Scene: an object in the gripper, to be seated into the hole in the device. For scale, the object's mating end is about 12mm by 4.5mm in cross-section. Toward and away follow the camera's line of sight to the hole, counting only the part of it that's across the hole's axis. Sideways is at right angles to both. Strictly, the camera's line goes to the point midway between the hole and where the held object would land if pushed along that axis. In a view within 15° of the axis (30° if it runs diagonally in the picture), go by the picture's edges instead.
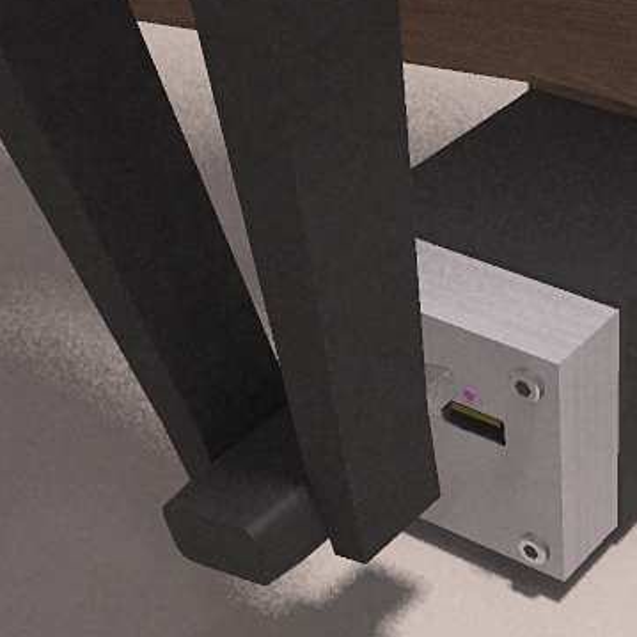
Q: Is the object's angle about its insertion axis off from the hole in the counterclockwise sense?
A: Yes.
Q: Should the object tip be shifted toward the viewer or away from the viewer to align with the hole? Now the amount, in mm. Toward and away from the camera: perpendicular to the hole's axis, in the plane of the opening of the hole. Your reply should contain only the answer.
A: 12 mm away
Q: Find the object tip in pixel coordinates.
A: (425, 374)
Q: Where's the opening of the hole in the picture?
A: (472, 421)
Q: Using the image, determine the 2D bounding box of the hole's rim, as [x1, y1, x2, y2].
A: [440, 395, 505, 447]
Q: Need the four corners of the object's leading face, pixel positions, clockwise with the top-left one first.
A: (391, 354), (453, 367), (459, 394), (398, 380)
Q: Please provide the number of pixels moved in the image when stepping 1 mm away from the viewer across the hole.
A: 3.8
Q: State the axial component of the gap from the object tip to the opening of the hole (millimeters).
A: 11
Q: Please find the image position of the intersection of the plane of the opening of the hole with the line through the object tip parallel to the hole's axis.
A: (467, 339)
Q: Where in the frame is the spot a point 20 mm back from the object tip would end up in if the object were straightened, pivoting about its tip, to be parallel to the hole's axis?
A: (338, 445)
